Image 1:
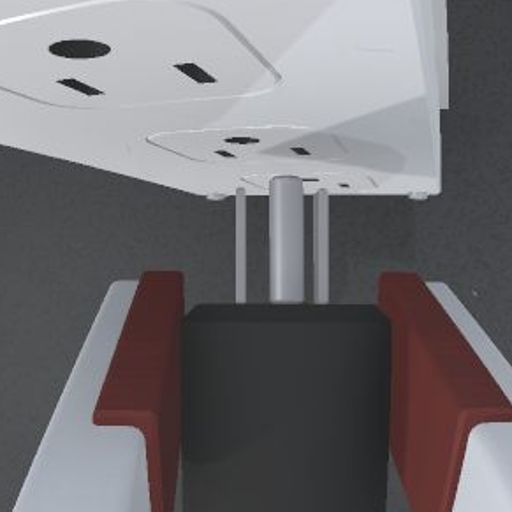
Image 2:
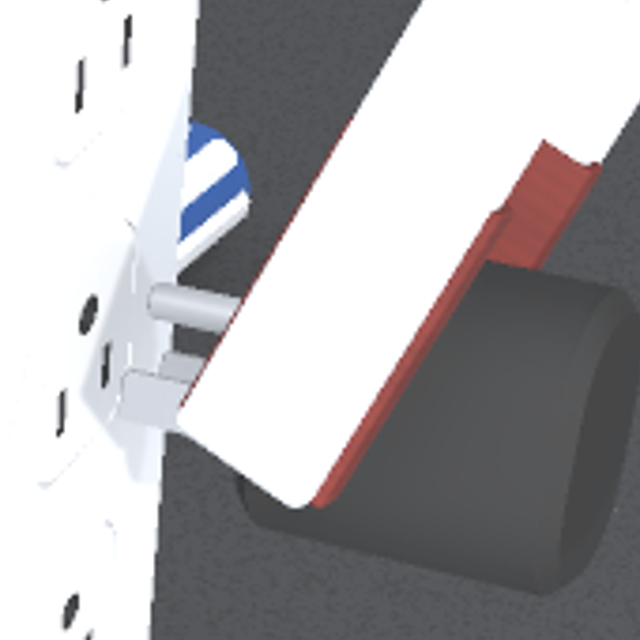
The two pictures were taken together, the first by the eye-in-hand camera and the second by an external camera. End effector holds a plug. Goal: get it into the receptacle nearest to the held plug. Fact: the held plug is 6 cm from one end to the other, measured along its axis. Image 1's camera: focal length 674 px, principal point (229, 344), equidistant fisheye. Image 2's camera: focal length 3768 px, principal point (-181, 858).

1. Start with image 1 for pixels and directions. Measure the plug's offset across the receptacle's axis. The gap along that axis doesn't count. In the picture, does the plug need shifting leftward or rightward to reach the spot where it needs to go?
It needs shifting leftward.
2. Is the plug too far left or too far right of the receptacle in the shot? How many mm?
Right, 4.5 mm
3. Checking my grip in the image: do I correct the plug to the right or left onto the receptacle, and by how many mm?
Left, 4.5 mm
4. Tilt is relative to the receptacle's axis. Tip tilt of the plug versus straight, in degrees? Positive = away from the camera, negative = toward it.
+3°
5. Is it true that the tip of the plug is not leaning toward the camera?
Yes
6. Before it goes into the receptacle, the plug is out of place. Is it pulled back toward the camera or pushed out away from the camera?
Pulled back
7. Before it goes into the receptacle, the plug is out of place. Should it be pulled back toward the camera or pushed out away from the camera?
Pushed out
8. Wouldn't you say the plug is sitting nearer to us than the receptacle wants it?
Yes
